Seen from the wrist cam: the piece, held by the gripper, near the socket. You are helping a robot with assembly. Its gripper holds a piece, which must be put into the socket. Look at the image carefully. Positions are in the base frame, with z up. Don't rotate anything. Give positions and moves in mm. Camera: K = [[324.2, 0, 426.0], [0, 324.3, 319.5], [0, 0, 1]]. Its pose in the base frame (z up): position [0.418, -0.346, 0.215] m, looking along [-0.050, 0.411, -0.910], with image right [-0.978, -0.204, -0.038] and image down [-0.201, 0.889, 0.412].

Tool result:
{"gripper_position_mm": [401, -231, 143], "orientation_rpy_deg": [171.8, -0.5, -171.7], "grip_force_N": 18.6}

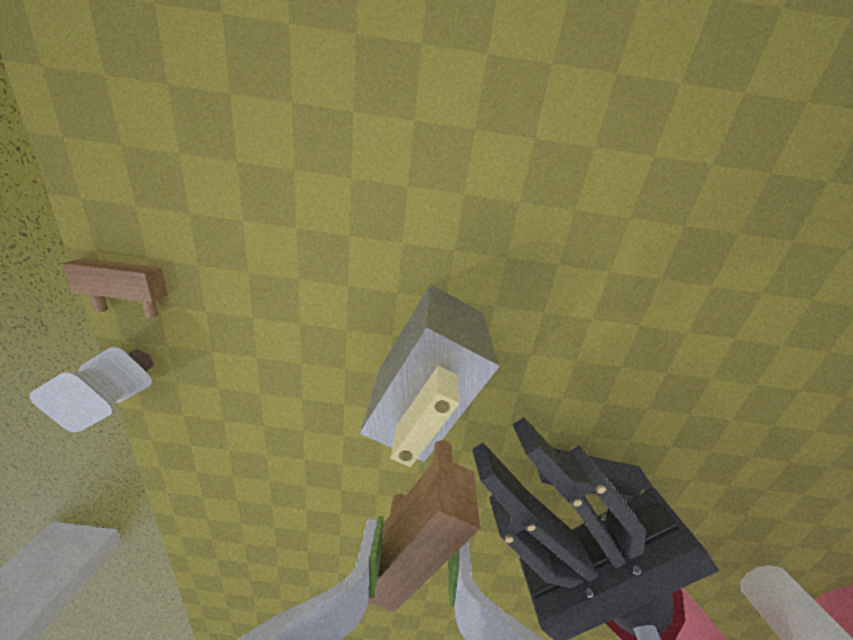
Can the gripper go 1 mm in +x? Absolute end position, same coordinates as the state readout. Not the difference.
[402, -231, 143]
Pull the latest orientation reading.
[171.8, -0.5, -171.7]
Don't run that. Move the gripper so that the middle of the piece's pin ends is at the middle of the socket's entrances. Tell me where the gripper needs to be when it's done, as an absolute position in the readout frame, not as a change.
[401, -231, 119]
